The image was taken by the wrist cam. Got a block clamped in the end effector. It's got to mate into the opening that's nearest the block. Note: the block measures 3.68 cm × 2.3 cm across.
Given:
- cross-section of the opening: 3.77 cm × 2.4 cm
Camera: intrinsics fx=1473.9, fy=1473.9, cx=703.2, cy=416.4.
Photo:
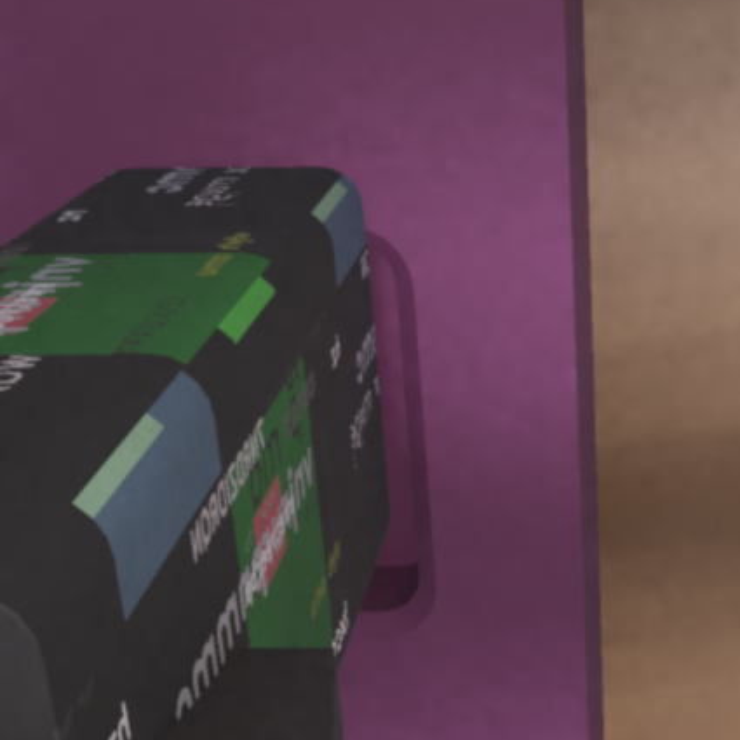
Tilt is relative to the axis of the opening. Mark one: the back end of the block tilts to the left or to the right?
right
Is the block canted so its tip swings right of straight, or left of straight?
Left
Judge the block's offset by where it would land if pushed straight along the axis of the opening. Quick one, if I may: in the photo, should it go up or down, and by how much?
Down, 8 mm
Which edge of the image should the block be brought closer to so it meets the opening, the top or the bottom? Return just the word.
bottom
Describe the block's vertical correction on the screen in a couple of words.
Move it down
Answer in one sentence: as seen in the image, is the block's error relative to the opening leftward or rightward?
Its error is leftward.
